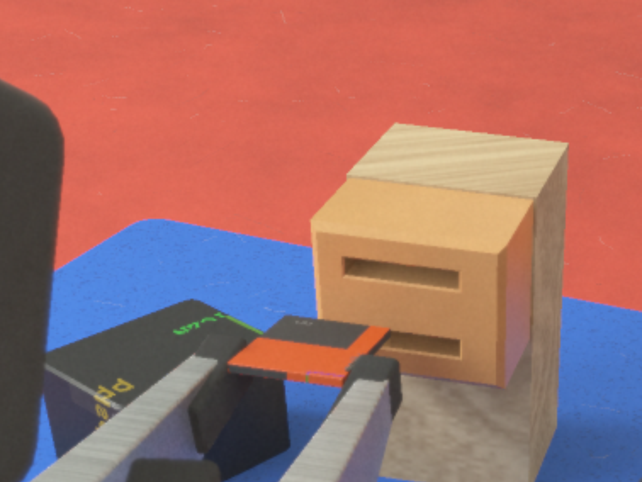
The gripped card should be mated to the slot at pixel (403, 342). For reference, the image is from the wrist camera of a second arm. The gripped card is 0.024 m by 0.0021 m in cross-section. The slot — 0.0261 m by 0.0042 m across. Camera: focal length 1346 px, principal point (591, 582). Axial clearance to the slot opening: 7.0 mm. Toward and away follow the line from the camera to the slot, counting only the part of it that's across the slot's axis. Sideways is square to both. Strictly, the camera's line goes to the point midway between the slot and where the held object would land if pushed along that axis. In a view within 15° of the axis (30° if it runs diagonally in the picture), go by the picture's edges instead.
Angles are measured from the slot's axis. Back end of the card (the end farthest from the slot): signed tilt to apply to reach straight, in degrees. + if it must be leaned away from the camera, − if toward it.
6°
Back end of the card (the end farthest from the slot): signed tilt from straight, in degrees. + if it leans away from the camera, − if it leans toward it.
-6°
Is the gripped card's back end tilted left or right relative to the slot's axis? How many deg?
4 degrees left
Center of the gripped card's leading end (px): (338, 325)
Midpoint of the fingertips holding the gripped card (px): (305, 367)
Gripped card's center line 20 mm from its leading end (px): (306, 355)
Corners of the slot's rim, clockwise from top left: (347, 326), (459, 341), (459, 357), (348, 343)
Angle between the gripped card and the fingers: 14 degrees
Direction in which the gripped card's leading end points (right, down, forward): [0.17, -0.48, 0.86]
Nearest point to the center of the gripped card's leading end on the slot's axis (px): (394, 356)
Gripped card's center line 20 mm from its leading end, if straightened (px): (306, 366)
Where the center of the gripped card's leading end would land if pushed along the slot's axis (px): (348, 312)
